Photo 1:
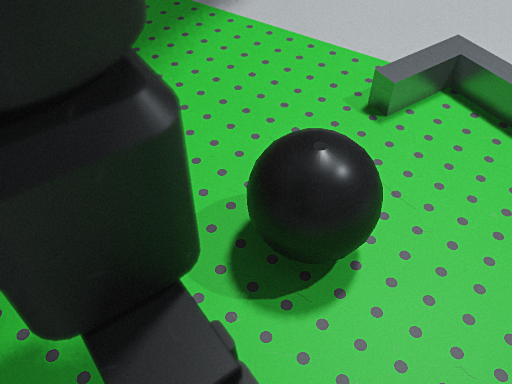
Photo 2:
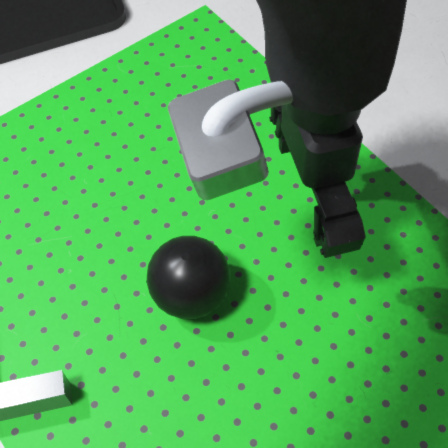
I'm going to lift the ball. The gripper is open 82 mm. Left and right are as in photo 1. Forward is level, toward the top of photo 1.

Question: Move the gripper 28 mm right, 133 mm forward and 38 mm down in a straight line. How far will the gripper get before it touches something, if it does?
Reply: About 95 mm
